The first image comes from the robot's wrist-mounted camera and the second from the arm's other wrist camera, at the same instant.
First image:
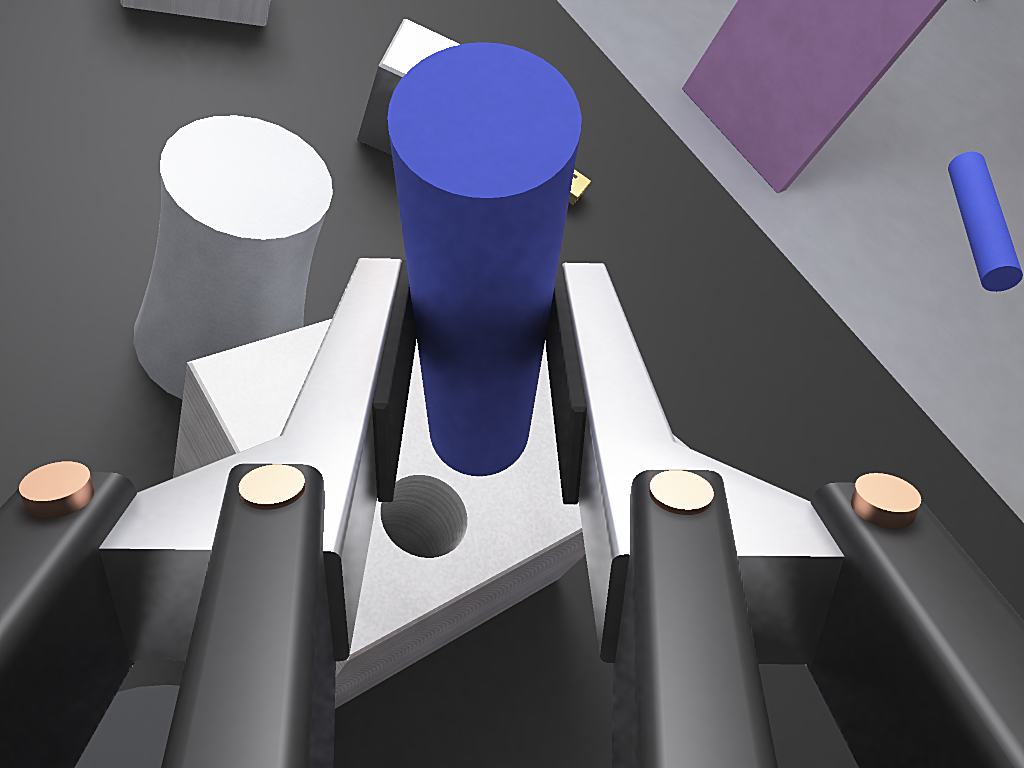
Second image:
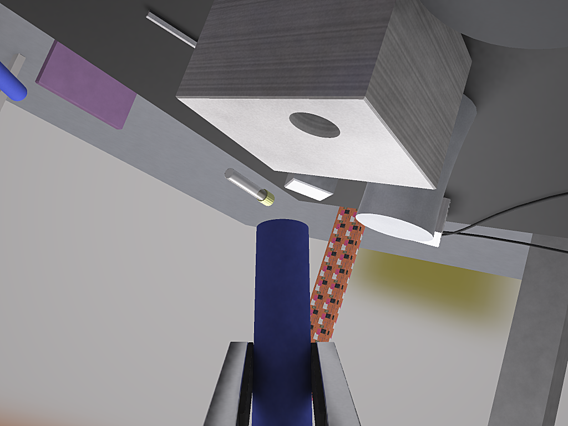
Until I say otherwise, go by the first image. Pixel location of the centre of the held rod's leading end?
(479, 428)
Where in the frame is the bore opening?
(424, 515)
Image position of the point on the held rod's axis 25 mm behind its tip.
(480, 364)
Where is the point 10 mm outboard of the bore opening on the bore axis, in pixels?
(439, 493)
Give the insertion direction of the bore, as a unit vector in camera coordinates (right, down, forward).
[-0.35, 0.53, 0.77]
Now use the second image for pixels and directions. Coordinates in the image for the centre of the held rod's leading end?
(282, 228)
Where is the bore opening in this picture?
(314, 125)
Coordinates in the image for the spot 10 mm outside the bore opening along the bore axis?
(305, 153)
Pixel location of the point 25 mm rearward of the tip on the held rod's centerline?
(282, 309)
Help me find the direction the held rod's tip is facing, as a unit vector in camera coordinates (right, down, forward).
[0.00, -0.92, 0.38]
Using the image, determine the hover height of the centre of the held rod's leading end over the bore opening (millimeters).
35.7
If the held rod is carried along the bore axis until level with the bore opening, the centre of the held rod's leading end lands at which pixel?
(317, 125)
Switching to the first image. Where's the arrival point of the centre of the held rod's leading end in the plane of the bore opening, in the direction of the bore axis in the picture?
(419, 518)
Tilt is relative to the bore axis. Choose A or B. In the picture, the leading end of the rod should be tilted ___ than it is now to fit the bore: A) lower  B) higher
A
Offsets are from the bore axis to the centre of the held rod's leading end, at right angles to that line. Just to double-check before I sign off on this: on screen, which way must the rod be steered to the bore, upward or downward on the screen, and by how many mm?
Upward, 0.9 mm
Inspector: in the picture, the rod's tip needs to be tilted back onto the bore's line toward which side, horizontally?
Left
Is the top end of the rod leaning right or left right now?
Left
